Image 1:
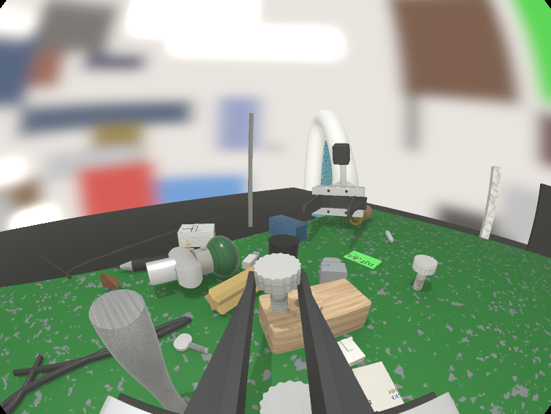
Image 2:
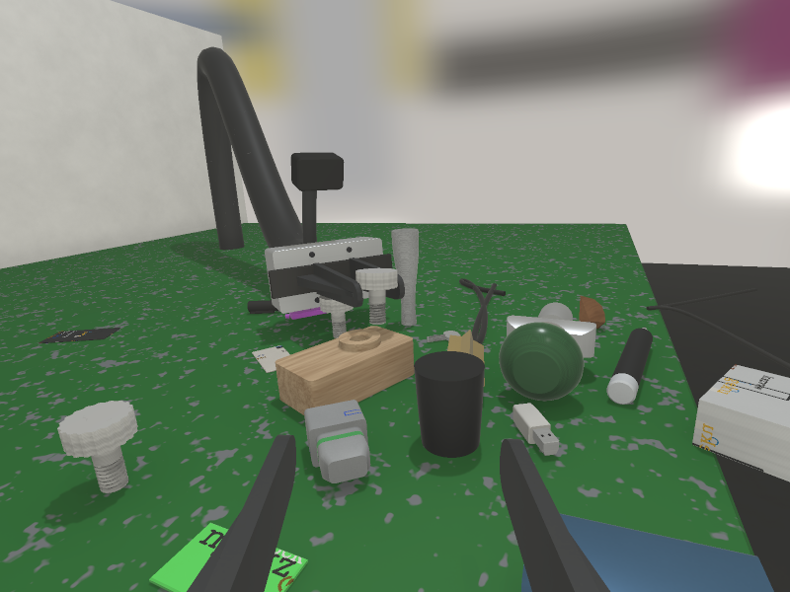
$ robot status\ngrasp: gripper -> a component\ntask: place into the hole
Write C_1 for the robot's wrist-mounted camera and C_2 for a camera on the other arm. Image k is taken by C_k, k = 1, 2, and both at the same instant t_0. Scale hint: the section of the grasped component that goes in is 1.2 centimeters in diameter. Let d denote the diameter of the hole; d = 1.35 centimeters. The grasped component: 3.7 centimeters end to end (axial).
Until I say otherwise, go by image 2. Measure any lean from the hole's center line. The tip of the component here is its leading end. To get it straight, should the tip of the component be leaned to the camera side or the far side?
Lean it 5° to the far side.
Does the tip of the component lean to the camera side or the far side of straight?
It leans to the camera side, by 5°.
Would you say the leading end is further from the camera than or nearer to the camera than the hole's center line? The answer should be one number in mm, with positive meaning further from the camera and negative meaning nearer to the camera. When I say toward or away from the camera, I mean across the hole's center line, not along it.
+16.8
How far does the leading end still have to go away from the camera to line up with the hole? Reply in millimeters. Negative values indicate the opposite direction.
-16.8
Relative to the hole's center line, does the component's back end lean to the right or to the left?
Right
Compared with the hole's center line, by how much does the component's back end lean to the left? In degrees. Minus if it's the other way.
-3
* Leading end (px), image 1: (279, 307)
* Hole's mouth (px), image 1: (303, 301)
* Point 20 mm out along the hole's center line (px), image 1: (306, 279)
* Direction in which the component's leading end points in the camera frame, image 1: [0.05, 0.95, 0.31]
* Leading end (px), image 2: (377, 322)
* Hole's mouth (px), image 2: (359, 336)
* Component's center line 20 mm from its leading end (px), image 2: (377, 294)
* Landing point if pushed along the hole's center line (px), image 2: (378, 326)
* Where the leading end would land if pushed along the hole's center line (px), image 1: (279, 310)
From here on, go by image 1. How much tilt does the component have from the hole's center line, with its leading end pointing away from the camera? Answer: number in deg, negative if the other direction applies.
+5
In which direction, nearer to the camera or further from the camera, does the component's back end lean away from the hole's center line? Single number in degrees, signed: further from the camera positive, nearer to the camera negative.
-5
